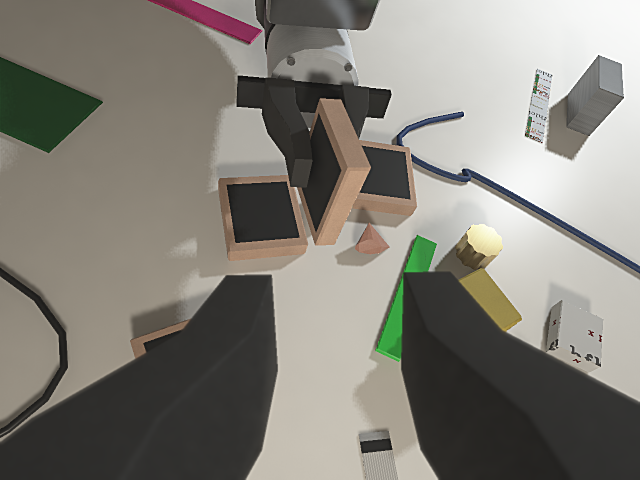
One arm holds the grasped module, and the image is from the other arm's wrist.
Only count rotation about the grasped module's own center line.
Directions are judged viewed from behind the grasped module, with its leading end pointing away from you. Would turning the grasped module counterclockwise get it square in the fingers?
No
